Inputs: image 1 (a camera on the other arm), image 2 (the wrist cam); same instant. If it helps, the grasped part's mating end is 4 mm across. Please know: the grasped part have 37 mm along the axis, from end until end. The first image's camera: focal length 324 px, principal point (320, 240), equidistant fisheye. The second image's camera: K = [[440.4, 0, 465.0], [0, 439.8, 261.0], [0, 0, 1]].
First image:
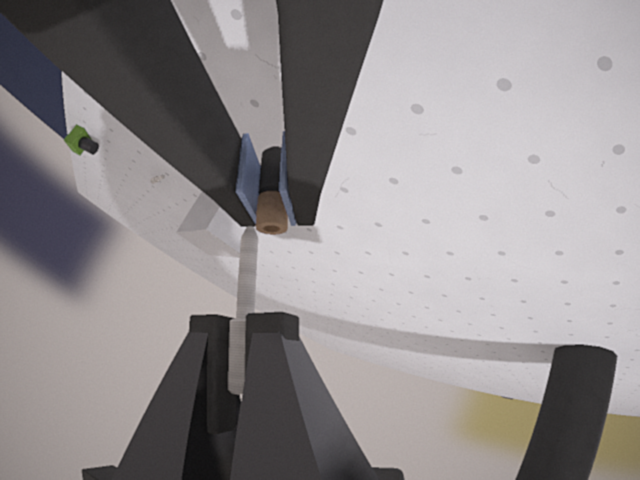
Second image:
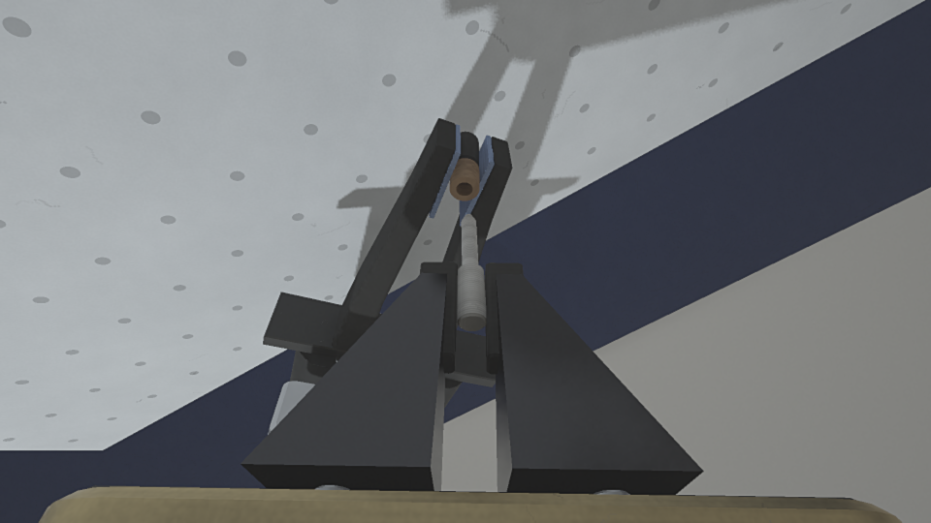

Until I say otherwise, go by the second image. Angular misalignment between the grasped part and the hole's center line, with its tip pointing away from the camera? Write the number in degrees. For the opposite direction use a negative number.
2
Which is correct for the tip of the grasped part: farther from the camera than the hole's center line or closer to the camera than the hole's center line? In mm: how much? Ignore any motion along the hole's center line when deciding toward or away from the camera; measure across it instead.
7.6 mm farther
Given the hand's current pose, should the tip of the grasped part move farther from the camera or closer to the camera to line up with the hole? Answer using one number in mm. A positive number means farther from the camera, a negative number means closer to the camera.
-7.6
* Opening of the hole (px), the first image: (271, 228)
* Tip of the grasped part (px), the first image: (250, 228)
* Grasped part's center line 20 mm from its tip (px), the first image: (245, 315)
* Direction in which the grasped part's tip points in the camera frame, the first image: [0.00, -0.95, 0.31]
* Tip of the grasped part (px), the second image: (468, 216)
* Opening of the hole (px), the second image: (464, 189)
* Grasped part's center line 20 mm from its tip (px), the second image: (470, 268)
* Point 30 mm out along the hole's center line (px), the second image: (462, 273)
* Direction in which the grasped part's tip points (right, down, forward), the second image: [-0.02, -0.71, 0.71]
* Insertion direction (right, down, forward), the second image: [0.01, -0.73, 0.68]
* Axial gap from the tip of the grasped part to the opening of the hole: 2.5 mm
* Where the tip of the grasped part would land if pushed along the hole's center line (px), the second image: (468, 211)
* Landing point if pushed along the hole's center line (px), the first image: (251, 218)
